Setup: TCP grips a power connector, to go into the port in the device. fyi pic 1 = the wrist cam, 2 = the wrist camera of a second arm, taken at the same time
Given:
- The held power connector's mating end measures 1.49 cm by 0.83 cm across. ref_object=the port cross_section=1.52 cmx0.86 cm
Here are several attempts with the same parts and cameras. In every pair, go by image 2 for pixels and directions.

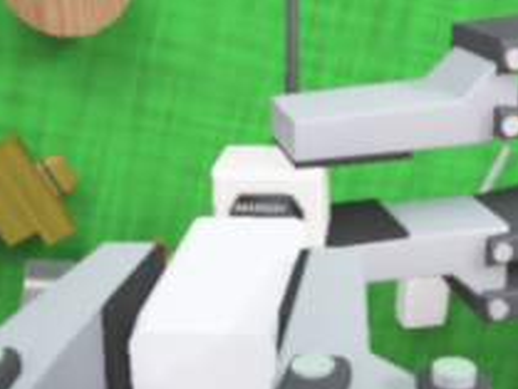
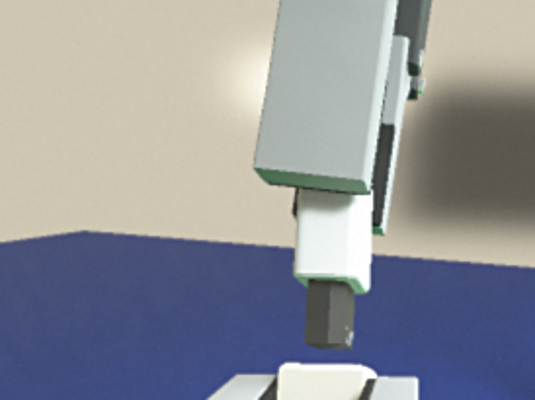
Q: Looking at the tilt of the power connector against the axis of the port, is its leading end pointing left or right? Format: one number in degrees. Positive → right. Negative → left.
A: 0.0

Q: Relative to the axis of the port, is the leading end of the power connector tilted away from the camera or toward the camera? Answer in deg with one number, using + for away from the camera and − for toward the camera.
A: 0.0

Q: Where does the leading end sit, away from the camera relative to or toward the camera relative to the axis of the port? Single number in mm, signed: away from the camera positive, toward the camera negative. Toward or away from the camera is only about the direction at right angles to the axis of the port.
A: 0.0

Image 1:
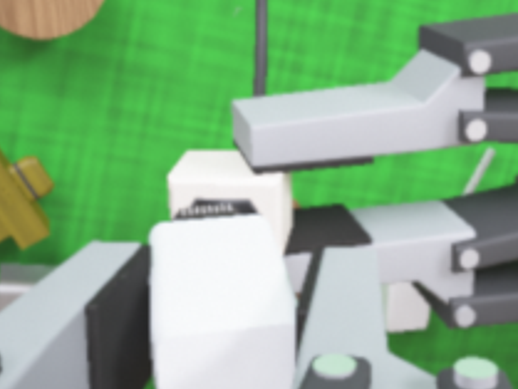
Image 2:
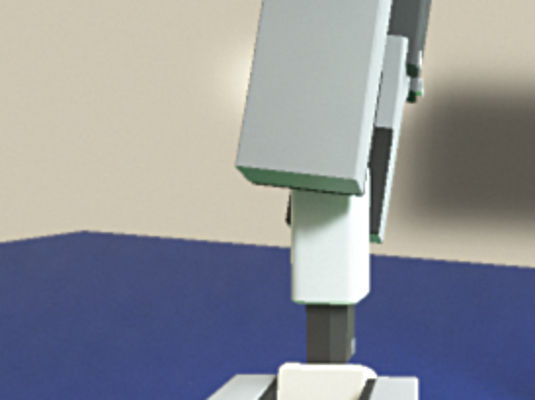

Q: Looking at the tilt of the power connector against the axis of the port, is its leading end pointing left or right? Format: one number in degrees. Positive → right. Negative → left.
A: 2.6

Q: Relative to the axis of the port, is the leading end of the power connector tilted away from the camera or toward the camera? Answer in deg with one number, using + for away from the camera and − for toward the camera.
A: 15.9

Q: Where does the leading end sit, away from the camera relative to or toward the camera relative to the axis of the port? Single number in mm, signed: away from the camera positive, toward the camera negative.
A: 2.9

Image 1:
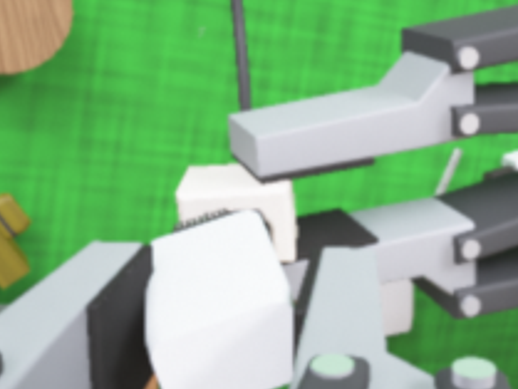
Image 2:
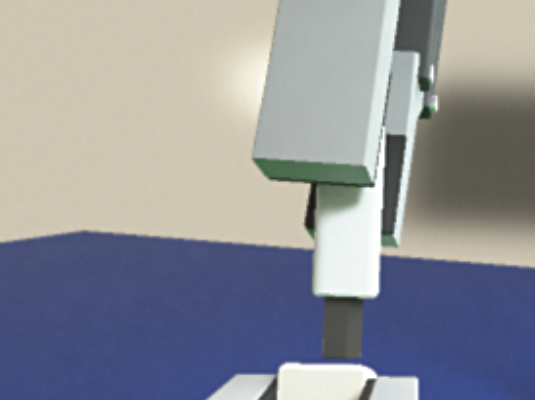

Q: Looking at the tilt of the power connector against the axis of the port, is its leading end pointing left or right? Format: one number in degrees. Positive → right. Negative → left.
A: 0.1

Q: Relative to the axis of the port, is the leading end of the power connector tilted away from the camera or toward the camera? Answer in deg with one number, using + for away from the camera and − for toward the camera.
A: 11.4

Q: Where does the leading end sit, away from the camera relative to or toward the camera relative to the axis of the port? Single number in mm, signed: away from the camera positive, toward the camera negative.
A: 5.0

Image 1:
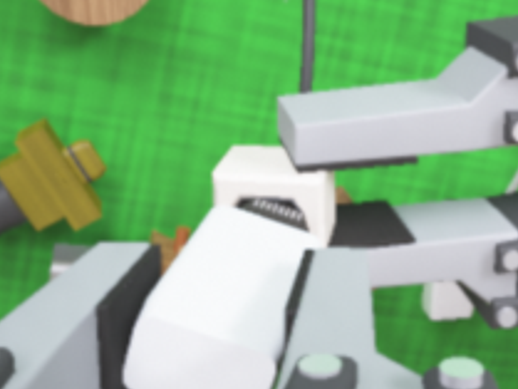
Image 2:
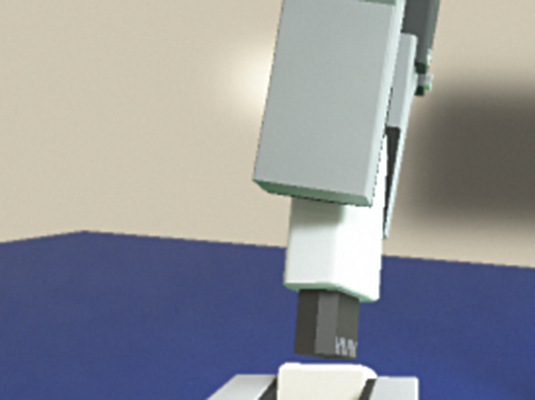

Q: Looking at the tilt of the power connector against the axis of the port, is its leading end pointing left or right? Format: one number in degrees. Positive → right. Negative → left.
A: -1.5

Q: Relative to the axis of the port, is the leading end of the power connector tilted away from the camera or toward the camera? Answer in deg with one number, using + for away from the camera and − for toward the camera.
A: 0.4

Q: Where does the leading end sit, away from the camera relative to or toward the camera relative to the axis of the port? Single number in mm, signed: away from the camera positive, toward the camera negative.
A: -2.1

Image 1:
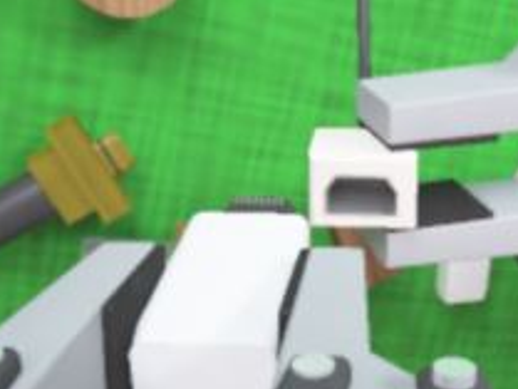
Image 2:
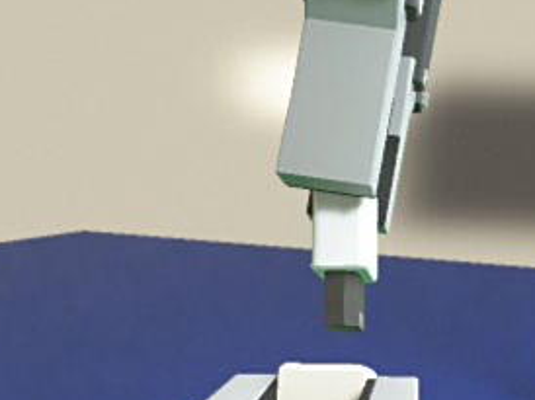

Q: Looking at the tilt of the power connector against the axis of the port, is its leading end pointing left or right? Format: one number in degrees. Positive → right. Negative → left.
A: 1.8

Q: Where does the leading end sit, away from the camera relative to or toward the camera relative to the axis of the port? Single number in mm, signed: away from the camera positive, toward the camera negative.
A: 19.6
